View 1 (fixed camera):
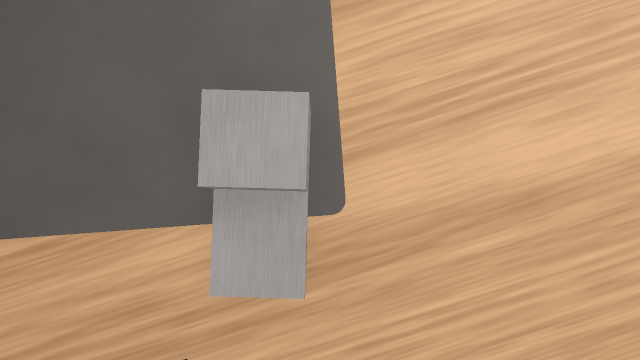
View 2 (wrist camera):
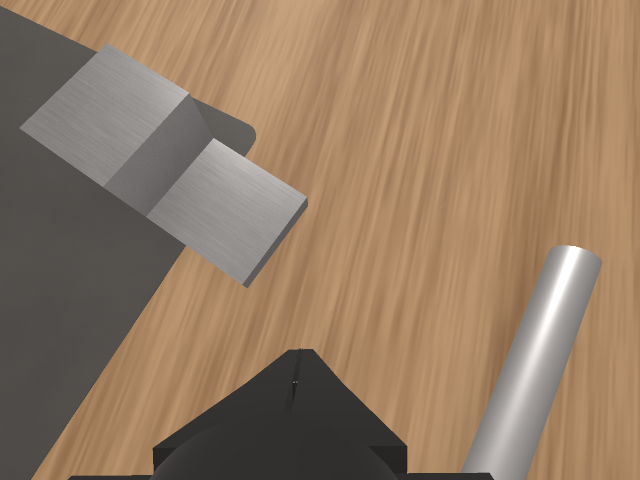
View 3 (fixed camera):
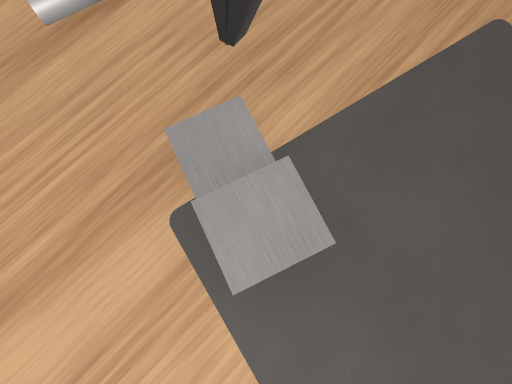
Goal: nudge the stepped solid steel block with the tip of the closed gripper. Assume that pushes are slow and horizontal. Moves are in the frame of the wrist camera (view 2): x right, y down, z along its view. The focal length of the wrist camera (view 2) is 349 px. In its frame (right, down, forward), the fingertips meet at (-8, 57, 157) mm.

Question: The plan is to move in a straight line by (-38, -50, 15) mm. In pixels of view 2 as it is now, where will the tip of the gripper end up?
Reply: (225, 254)

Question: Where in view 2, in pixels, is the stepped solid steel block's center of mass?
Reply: (157, 158)

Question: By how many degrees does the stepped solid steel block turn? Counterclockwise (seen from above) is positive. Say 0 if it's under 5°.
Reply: 0
